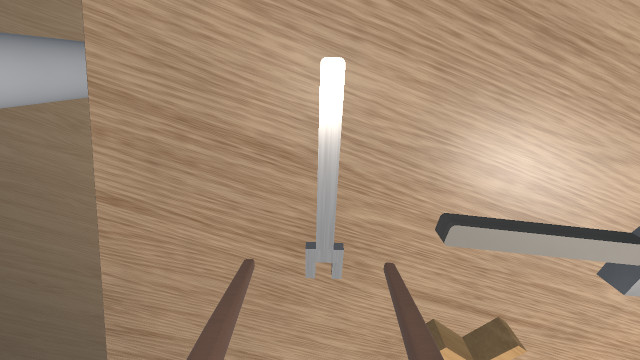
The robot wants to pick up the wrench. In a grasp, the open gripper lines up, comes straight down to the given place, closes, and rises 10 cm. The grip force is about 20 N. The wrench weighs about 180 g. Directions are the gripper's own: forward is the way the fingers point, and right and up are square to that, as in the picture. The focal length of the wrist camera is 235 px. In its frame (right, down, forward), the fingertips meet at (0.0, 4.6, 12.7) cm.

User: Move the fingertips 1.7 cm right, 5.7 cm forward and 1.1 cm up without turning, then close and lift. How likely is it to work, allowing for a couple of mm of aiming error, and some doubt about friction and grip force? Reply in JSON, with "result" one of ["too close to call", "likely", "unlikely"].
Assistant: {"result": "likely"}

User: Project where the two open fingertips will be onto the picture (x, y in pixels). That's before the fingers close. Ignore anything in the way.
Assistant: (296, 195) and (391, 197)

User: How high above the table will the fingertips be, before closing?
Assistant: 0.3 cm

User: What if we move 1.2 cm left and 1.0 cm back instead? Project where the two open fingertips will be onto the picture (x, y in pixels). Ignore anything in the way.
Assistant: (225, 277) and (364, 281)

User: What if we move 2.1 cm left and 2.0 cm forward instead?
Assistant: (229, 238) and (342, 241)
